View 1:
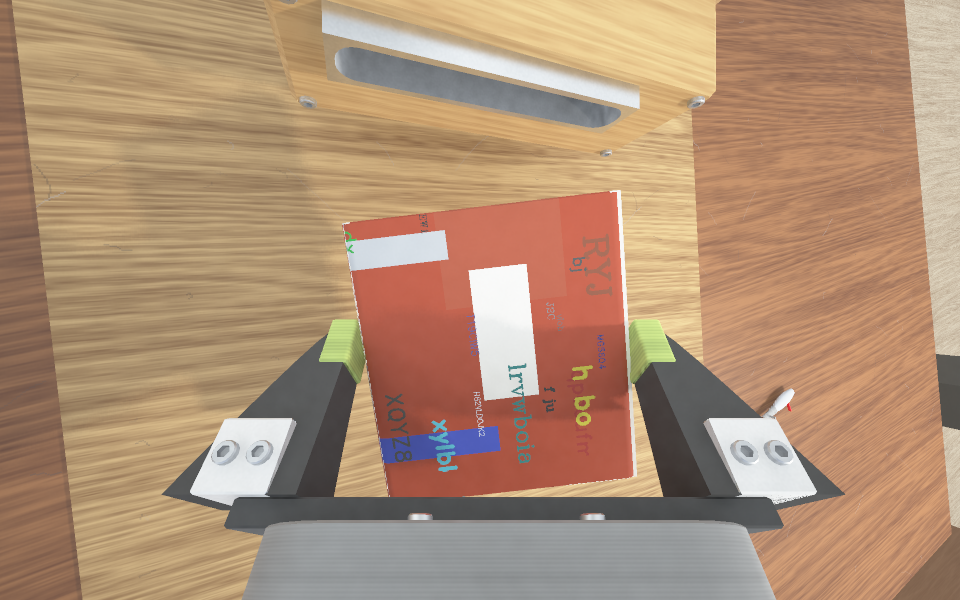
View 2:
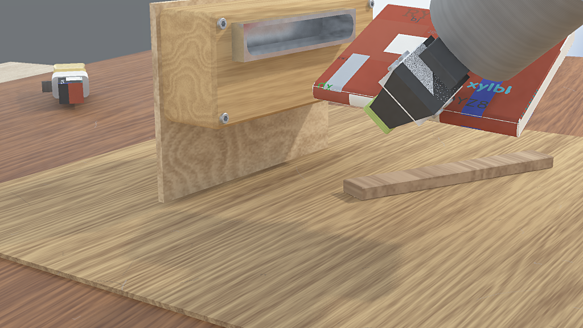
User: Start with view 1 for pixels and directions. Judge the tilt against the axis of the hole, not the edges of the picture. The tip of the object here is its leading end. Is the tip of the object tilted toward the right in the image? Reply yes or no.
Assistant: no

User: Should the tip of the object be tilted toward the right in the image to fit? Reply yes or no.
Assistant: yes

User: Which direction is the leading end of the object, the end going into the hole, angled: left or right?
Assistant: left

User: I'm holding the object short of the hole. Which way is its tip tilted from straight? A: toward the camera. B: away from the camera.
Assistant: A

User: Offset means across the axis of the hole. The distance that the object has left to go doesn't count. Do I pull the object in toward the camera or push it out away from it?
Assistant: Pull it in toward the camera, 2.5 mm.

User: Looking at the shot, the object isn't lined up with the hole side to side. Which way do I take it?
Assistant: Right

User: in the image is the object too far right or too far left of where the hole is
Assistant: too far left
